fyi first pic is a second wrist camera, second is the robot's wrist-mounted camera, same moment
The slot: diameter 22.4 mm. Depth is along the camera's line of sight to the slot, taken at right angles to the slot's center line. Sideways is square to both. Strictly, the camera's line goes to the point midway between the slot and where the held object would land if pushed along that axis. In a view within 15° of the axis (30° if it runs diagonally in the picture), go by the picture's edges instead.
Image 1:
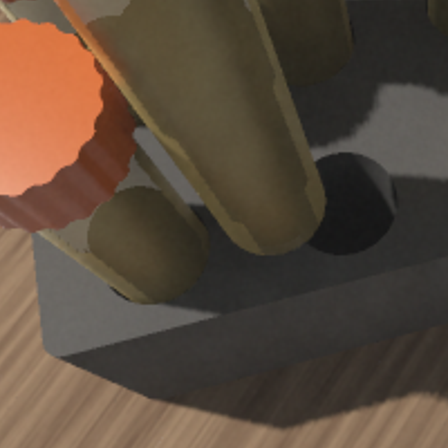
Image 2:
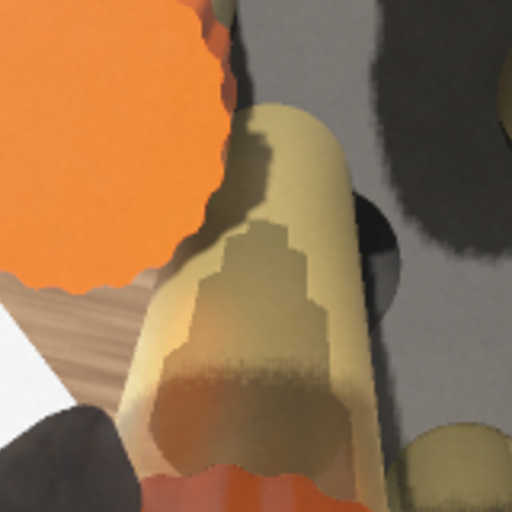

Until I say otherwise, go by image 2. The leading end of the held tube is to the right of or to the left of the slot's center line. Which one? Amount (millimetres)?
Left, 7 mm
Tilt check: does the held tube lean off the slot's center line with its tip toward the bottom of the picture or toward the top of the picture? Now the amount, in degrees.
0.0°
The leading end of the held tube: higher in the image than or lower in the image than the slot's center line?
Higher
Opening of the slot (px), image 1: (343, 202)
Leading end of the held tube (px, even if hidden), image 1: (273, 205)
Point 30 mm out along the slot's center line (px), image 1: (326, 148)
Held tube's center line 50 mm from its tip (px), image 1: (217, 100)
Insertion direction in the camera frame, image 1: [0.02, 0.39, 0.92]
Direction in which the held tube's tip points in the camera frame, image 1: [0.02, 0.39, 0.92]
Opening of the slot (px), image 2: (317, 272)
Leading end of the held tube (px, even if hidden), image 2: (267, 193)
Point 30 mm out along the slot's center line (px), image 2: (319, 349)
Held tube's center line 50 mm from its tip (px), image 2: (256, 323)
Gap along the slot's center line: 6 mm
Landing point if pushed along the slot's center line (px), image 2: (268, 181)
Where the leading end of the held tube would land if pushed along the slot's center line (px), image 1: (278, 214)
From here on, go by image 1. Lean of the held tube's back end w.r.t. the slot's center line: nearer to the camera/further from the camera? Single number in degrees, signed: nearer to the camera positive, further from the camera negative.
0.0
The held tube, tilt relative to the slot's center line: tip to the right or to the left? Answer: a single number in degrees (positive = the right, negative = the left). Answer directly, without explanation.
0.0
